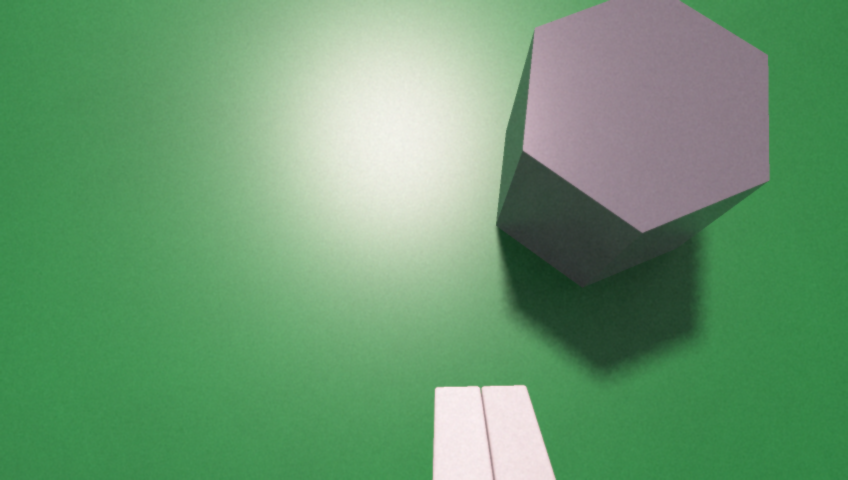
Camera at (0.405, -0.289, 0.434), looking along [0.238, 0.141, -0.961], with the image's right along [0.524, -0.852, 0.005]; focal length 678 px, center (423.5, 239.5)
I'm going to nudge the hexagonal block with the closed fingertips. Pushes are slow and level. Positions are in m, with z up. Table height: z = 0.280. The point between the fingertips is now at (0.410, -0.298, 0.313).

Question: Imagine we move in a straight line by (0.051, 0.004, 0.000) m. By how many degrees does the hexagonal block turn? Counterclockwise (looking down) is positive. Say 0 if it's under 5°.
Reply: 0
